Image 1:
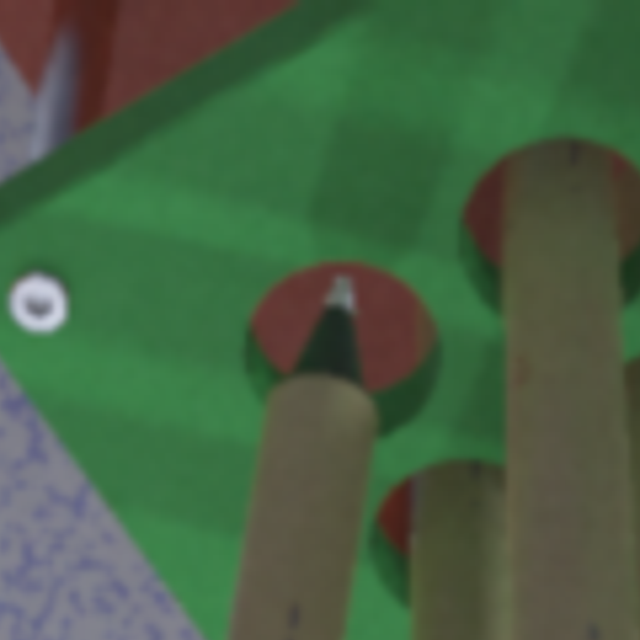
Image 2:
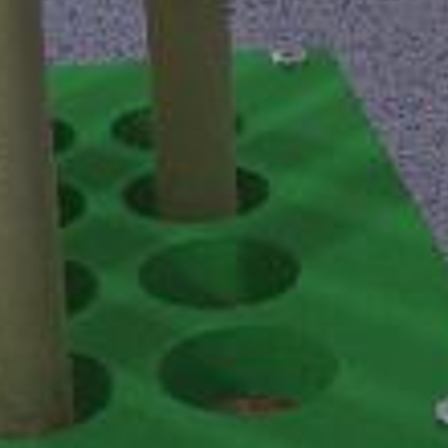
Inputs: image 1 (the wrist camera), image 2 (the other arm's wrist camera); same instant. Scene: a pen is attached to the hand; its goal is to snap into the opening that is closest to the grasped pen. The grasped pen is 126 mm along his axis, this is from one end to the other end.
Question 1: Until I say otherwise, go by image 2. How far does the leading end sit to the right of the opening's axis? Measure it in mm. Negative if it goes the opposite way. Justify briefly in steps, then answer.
Leading end at [227, 130], opening at [177, 126]
Gap along the axis ≈ 0.3 mm
Pushed straight in, it lands at [227, 132]
Its miss has a component of 49.8 px to the right
Scale that way ≈ 9.79 px/mm
Offset = 49.8 / 9.79 = 5.1 mm
Answer: 5.1

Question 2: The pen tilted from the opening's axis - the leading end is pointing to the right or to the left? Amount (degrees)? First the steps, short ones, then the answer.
Leading end at [227, 130]
10 mm back along its center line: [199, 36]
If it were straight, that would be at [223, 37]
The difference has a component of 24.4 px to the left
At about 9.99 px/mm, that's 24.4 / 9.99 = 2.4 mm
Its rear end leans asin(2.4 / 10) = 14° that way, so its leading end points to the right
Answer: 14° right

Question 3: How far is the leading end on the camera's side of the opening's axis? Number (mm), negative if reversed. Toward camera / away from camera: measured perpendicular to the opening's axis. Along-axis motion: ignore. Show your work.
Image 2: leading end at [227, 130], opening at [177, 126]
Image 1: leading end at [343, 281], opening at [343, 355]
Let g be the gap along the axis, d the offset away from image 2's camera, and s the offset to the right in image 2
s ≈ 5.1 mm
In image 2 it looks -0.7 mm out along the axis: 0.93 g + 0.37 d - 0.01 s = -0.7
In image 1 it looks -0.2 mm across the axis (right is positive): -0.88 d - 0.47 s = -0.2
Solving: g = 0.3 mm, d = -2.5 mm
Answer: 2.5

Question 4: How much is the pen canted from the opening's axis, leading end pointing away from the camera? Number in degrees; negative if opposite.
-14

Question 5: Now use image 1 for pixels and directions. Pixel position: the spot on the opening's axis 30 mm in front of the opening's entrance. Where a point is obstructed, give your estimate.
[331, 607]

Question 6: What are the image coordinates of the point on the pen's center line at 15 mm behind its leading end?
[314, 459]

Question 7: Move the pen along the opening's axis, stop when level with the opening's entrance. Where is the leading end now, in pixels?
[343, 279]
